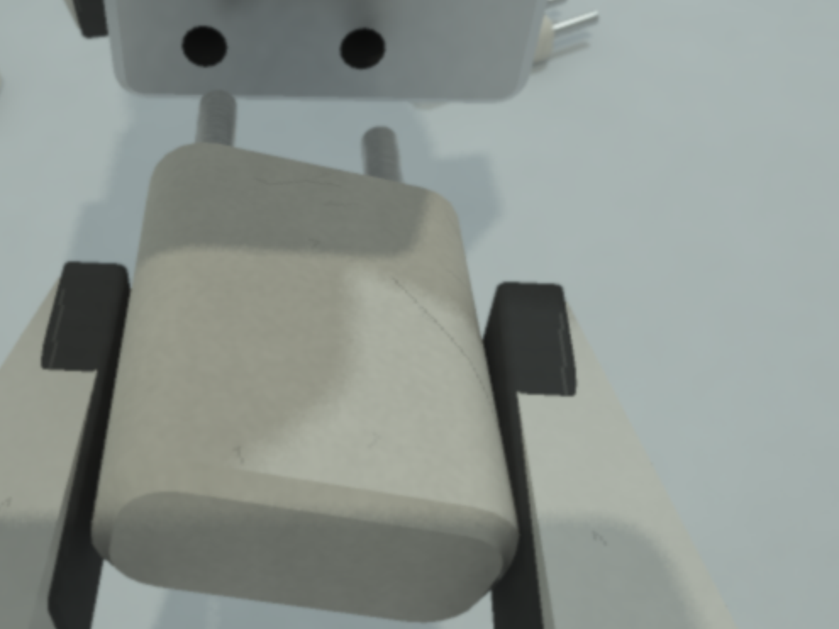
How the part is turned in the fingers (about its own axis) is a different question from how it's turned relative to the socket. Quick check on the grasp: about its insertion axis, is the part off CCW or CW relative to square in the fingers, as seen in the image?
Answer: CW

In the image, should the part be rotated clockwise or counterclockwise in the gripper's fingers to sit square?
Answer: counterclockwise

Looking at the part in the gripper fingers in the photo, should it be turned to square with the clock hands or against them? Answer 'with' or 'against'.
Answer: against

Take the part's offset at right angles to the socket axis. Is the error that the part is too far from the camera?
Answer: Yes

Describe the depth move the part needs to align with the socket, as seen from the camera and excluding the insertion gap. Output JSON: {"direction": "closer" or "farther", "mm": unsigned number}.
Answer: {"direction": "closer", "mm": 2.4}

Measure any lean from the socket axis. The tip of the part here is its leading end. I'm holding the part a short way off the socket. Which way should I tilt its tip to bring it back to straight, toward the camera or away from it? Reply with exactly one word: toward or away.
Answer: toward

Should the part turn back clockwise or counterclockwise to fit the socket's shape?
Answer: counterclockwise

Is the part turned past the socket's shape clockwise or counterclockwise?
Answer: clockwise

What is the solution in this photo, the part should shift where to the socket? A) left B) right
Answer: A

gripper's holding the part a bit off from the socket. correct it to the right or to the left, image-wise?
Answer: to the left
